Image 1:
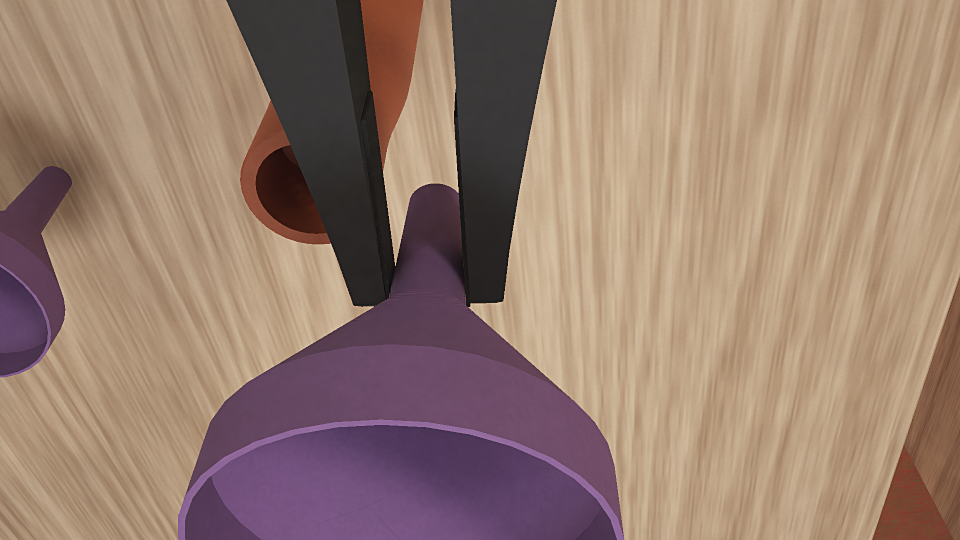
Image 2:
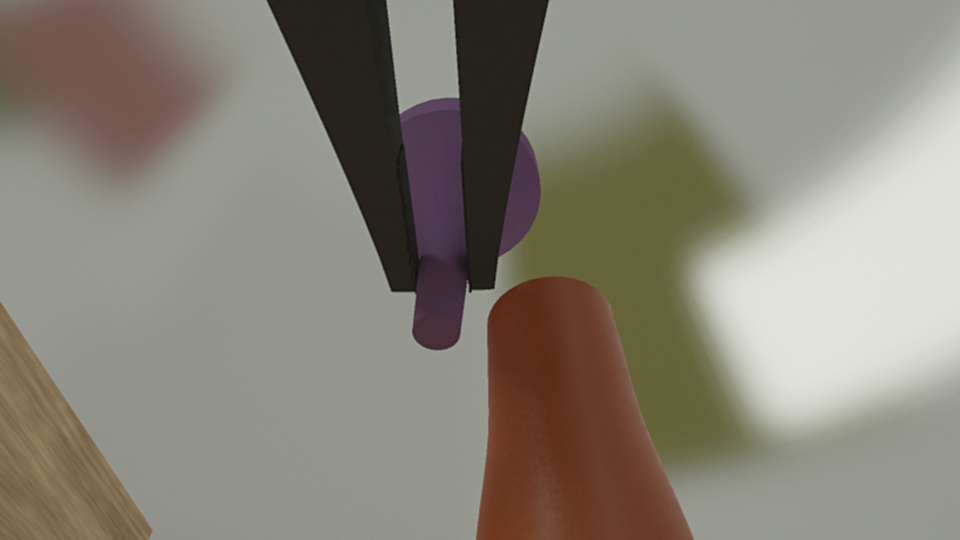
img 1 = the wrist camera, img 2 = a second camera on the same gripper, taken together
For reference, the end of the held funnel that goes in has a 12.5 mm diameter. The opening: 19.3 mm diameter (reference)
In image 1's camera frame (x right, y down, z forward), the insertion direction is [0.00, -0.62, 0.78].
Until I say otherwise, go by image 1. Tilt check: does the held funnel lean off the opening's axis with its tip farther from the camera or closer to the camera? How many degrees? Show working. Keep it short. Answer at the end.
Tip at (436, 206)
50 mm back along its center line: (415, 425)
If it were straight, that would be at (420, 413)
The difference has a component of 12.9 px farther from the camera
At about 5.04 px/mm, that's 12.9 / 5.04 = 2.6 mm
Its rear end leans asin(2.6 / 50) = 3° that way, so its tip points closer to the camera
Final answer: closer, 3°
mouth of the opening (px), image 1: (309, 190)
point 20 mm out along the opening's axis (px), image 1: (288, 257)
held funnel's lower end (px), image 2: (436, 332)
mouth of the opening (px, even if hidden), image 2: (549, 323)
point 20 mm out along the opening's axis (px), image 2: (540, 262)
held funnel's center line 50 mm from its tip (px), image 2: (450, 212)
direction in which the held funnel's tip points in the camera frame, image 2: [-0.02, 0.58, -0.81]
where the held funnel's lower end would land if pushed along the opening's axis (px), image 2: (435, 337)
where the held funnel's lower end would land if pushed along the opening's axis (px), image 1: (436, 201)
